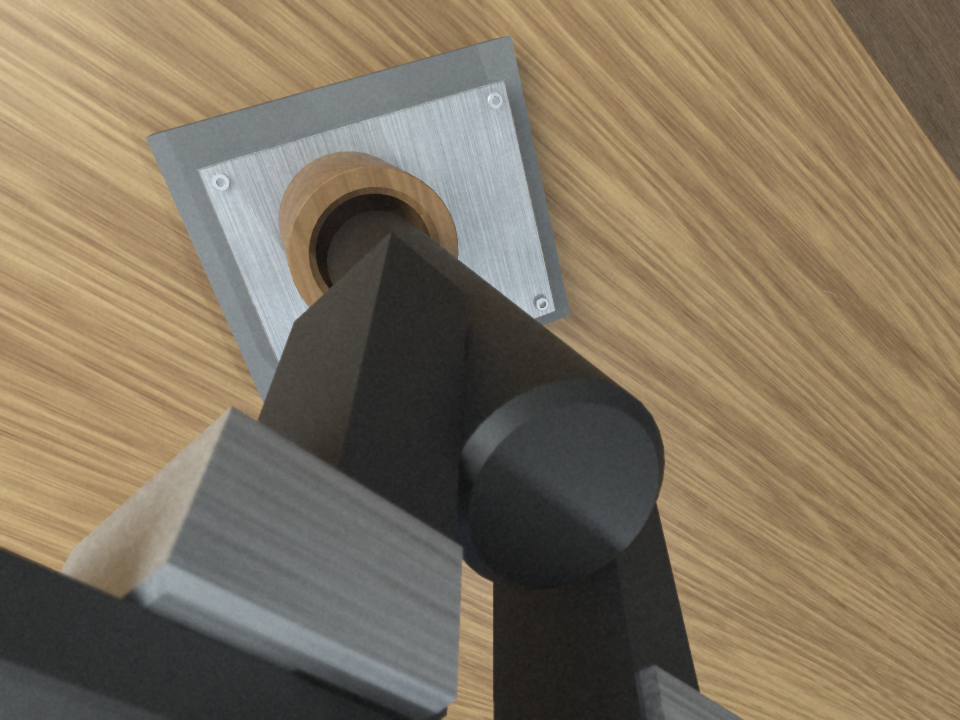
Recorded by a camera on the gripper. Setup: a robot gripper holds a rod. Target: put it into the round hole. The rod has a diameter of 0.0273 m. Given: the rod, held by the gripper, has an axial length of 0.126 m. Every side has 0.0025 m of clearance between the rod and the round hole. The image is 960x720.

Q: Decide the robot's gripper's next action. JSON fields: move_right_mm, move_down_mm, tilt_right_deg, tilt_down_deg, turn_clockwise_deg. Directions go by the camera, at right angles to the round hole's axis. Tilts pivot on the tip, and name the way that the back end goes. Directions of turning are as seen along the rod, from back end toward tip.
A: {"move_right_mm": 0.3, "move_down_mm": -1.1, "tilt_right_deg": 0, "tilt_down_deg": 0, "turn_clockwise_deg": 0}

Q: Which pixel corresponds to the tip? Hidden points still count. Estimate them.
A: (377, 259)

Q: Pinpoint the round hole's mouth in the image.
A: (376, 254)

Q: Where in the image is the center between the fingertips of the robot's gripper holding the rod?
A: (481, 383)

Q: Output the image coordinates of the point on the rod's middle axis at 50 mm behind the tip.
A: (418, 311)

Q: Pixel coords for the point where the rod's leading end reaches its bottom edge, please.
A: (379, 301)

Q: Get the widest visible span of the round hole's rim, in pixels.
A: 117 px

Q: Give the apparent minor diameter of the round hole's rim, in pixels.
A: 115 px

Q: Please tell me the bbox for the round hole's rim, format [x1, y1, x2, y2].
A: [316, 194, 433, 310]

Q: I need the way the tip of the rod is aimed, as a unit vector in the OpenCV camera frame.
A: [-0.32, -0.33, 0.89]

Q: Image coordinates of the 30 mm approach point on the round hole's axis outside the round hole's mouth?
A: (398, 281)

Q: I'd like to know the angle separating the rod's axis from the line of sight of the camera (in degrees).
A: 16°

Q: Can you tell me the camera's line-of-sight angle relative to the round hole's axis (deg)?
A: 16°

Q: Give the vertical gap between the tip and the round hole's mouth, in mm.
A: 3 mm

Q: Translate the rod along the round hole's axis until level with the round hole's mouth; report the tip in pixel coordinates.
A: (375, 257)

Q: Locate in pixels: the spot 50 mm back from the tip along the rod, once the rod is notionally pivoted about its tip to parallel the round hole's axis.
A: (419, 312)

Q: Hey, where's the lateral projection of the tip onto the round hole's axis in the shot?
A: (378, 256)
